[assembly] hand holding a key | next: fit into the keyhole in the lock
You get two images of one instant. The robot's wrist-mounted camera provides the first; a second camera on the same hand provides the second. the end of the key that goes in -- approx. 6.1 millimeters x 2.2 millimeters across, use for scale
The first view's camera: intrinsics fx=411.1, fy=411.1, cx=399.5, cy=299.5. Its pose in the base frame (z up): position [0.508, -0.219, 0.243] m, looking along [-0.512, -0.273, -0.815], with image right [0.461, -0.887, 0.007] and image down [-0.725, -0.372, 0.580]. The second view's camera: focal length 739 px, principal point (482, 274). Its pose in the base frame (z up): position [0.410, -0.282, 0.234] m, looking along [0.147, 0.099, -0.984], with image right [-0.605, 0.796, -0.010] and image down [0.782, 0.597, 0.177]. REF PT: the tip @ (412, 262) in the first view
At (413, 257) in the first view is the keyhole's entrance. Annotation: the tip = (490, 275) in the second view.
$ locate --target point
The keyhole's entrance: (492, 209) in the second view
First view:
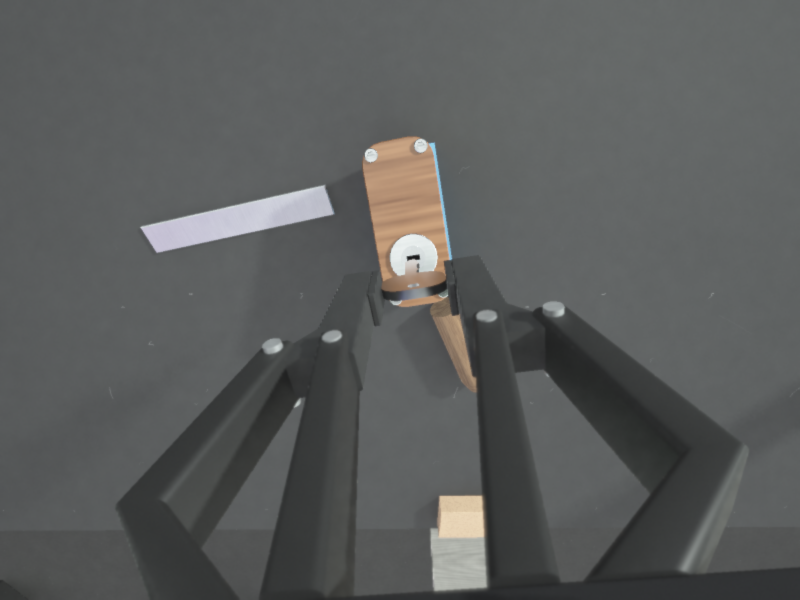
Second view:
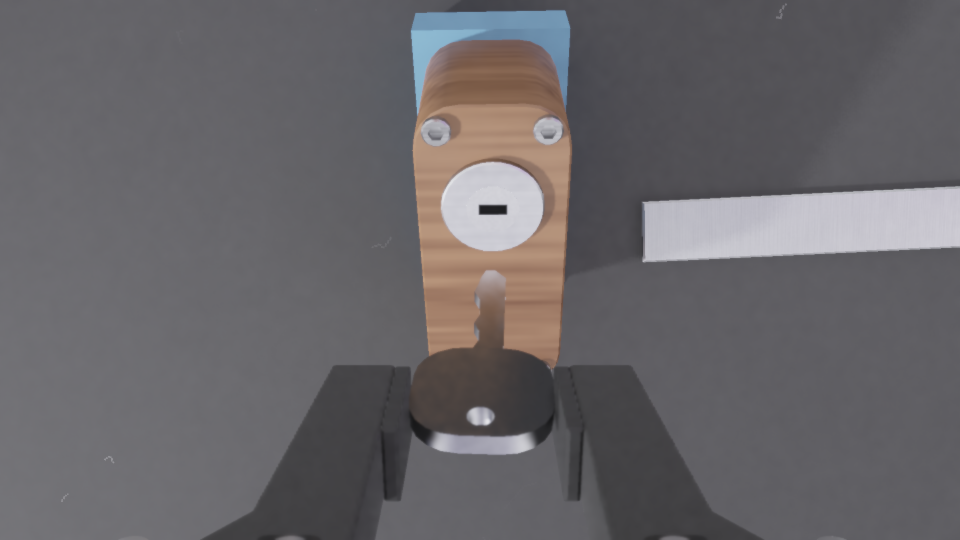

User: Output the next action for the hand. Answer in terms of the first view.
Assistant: Swing the key's tail end 3° left and 7° up in the image, pivoting on its tip. Move the key 0.7 mm left. Then slide it straight in.

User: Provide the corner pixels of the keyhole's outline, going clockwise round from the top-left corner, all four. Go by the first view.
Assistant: (406, 256), (419, 254), (420, 259), (407, 261)

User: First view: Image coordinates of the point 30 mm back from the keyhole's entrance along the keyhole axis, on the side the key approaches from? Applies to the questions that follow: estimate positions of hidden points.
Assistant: (410, 263)

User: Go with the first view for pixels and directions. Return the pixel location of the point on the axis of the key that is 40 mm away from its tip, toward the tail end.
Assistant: (414, 285)

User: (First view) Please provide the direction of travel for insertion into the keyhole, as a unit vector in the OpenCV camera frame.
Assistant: [0.07, -0.17, 0.98]

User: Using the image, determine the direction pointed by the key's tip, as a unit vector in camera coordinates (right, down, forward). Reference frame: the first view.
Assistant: [0.01, -0.29, 0.96]

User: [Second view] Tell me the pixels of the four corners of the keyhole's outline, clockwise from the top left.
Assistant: (478, 204), (507, 204), (507, 214), (478, 215)

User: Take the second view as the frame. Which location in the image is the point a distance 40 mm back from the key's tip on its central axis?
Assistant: (482, 401)

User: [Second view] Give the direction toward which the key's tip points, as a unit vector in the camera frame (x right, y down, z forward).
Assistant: [0.04, -0.48, 0.88]

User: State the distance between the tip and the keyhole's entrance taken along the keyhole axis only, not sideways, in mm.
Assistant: 25.6 mm

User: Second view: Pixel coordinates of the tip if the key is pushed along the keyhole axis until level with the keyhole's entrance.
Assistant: (490, 209)

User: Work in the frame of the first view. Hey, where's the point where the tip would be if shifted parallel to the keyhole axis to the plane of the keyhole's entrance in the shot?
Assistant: (414, 257)

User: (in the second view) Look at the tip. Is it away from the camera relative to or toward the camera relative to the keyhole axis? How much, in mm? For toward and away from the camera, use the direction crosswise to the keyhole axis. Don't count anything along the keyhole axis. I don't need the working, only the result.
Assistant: Toward, 0.1 mm

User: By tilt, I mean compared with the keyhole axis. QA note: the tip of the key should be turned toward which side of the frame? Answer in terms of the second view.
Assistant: Left

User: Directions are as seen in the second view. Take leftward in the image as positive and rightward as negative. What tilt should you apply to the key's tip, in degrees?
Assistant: 2°
